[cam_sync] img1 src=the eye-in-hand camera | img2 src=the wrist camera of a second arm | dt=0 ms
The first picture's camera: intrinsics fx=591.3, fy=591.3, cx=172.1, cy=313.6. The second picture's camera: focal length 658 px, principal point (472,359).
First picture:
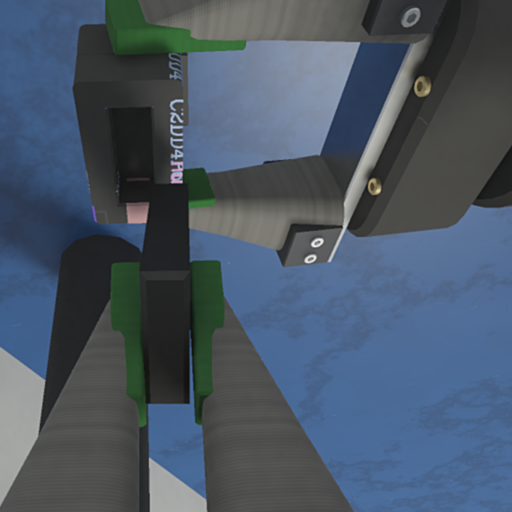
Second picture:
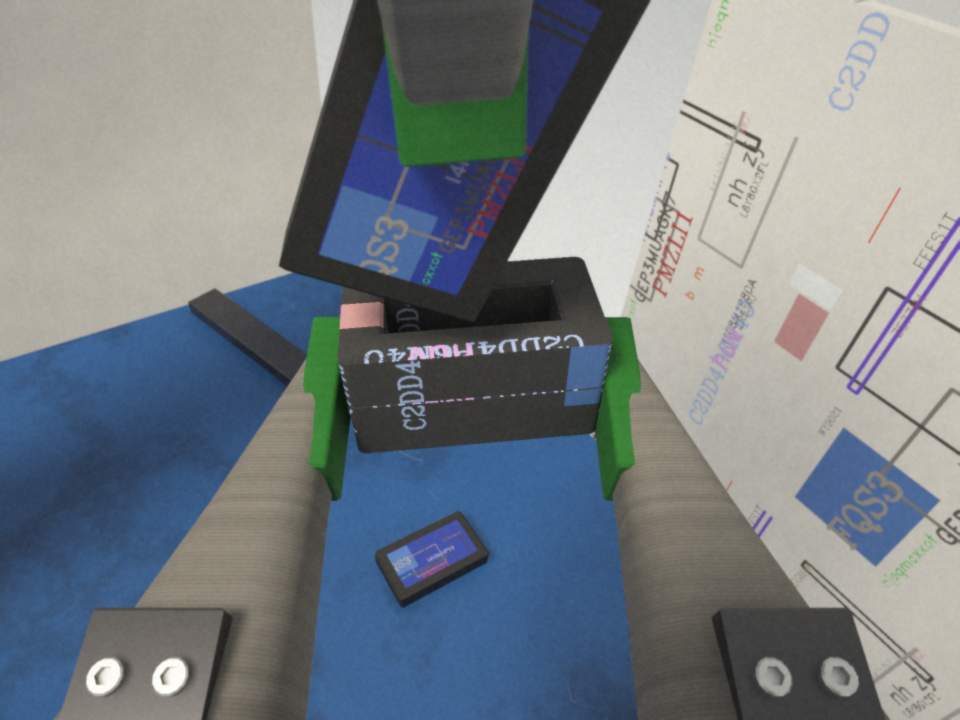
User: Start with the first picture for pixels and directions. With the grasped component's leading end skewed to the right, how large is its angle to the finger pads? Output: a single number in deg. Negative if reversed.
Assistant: 2
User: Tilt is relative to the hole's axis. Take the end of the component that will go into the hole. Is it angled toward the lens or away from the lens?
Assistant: Away from the lens
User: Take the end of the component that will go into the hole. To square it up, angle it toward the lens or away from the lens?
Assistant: Toward the lens
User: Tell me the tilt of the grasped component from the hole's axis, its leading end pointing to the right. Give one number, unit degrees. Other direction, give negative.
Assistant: 3
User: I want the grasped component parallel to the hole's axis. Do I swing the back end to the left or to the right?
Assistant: right
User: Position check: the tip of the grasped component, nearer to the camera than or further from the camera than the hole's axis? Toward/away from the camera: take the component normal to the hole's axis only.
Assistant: further
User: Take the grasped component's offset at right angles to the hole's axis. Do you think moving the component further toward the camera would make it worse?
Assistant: No
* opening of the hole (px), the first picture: (133,160)
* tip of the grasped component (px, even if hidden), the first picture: (170,237)
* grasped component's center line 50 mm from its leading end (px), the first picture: (166,340)
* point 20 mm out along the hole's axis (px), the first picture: (132,217)
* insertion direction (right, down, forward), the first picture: [-0.03, -0.82, 0.57]
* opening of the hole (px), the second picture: (470,306)
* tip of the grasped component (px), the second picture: (379,283)
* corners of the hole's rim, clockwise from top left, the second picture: (383,294), (551,282), (561,317), (383,331)
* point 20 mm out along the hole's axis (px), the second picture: (467,208)
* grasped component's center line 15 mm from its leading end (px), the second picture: (413,201)
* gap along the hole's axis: 0.013 m
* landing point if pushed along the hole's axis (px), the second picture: (388,347)
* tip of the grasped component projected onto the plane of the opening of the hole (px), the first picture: (169,201)
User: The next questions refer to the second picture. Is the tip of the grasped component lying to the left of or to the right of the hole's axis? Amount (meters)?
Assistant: left, 0.015 m
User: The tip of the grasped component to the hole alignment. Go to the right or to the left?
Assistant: right
